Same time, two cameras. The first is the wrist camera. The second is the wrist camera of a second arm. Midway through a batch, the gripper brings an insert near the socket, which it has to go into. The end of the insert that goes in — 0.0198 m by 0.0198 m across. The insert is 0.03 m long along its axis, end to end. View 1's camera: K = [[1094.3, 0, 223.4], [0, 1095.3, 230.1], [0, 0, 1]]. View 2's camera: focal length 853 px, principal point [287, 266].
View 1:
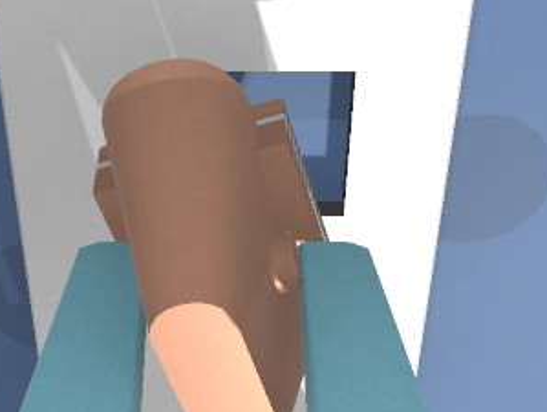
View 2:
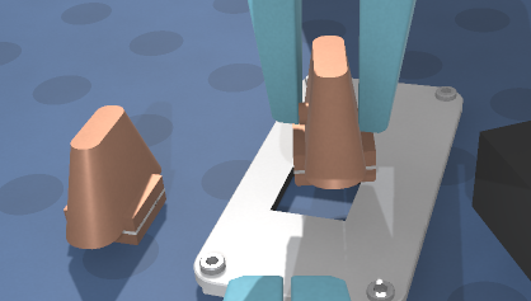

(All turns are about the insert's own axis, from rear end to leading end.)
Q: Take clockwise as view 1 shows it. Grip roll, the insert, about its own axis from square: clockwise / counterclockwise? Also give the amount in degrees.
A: Counterclockwise, 18°

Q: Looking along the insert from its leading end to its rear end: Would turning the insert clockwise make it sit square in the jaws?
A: No

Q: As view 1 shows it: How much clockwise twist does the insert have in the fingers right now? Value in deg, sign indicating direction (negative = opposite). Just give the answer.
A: -18

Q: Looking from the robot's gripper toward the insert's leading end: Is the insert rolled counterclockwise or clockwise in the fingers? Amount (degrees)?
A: Counterclockwise, 18°
